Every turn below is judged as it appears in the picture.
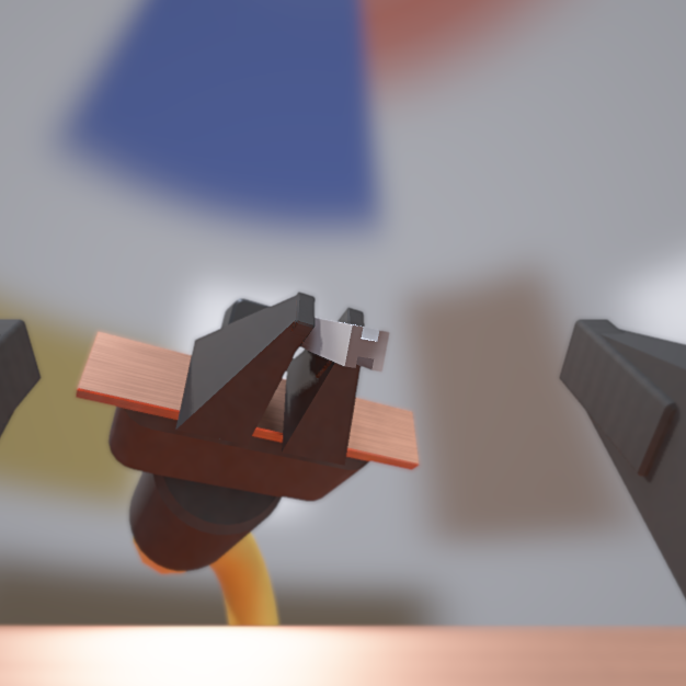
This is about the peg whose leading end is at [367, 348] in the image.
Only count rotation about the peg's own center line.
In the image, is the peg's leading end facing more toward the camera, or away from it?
toward
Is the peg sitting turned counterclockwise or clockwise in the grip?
counterclockwise
